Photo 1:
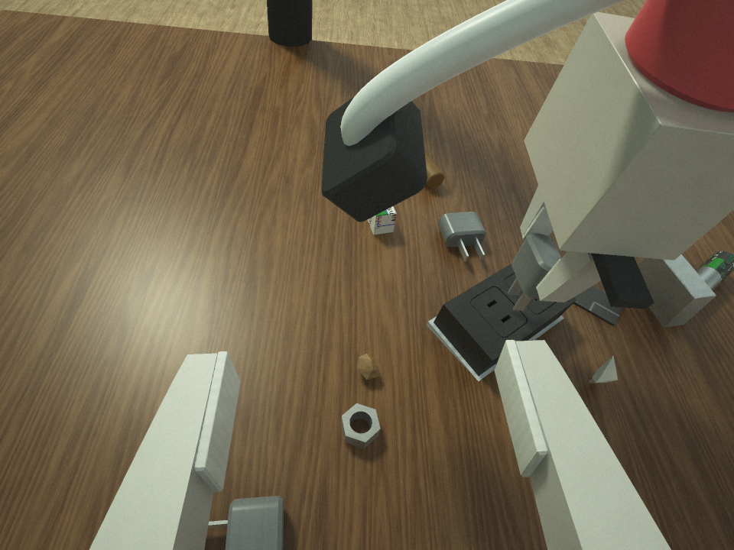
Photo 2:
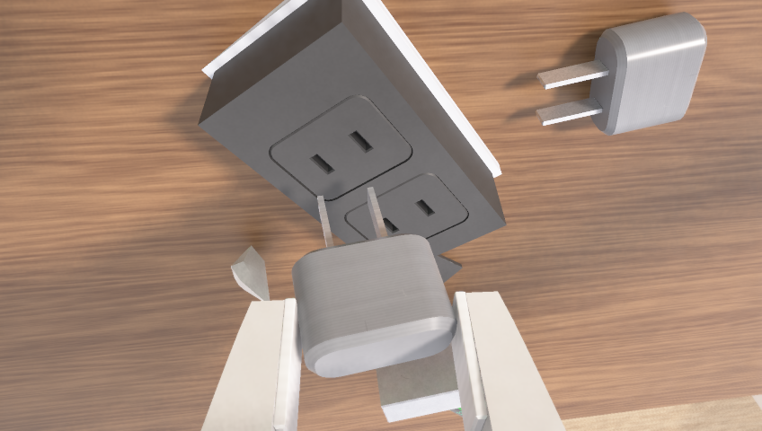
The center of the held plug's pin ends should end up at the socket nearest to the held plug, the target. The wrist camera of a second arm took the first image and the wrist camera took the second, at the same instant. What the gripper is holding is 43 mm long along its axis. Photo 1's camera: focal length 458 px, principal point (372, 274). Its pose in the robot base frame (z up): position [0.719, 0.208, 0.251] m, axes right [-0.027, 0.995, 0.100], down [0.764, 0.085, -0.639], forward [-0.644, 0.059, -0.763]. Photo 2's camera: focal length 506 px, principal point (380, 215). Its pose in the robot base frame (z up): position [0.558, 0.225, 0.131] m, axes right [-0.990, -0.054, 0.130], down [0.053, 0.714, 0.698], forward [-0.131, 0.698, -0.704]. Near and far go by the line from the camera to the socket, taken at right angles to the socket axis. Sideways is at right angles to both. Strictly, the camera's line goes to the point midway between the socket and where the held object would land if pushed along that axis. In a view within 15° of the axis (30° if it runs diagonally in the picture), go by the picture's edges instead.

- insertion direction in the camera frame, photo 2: [-0.05, -0.74, 0.67]
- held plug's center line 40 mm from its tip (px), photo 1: (545, 253)
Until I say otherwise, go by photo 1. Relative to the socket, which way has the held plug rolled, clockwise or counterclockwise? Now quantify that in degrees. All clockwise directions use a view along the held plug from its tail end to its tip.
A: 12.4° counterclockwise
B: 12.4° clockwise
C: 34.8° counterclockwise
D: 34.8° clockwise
D
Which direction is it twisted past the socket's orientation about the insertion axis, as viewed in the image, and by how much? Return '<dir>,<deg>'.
clockwise,34.8
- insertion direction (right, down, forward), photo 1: [-0.16, 0.57, 0.81]
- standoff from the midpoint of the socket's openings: 10 mm
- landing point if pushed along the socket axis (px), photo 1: (508, 310)
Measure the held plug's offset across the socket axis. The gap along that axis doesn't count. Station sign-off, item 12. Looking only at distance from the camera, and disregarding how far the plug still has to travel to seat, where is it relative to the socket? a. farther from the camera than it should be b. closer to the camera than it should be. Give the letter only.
a
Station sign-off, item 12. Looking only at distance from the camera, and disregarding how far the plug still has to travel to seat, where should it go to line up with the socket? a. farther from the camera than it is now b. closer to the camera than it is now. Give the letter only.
b
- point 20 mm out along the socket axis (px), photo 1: (512, 294)
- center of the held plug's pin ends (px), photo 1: (514, 302)
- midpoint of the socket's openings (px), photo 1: (499, 311)
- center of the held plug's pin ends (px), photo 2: (345, 198)
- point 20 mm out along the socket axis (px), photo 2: (340, 210)
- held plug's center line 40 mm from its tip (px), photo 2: (381, 341)
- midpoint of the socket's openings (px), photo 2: (341, 153)
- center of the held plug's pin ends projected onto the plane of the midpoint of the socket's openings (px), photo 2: (345, 170)
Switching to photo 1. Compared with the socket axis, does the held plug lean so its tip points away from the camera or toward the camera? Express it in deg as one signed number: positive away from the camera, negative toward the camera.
-10.2
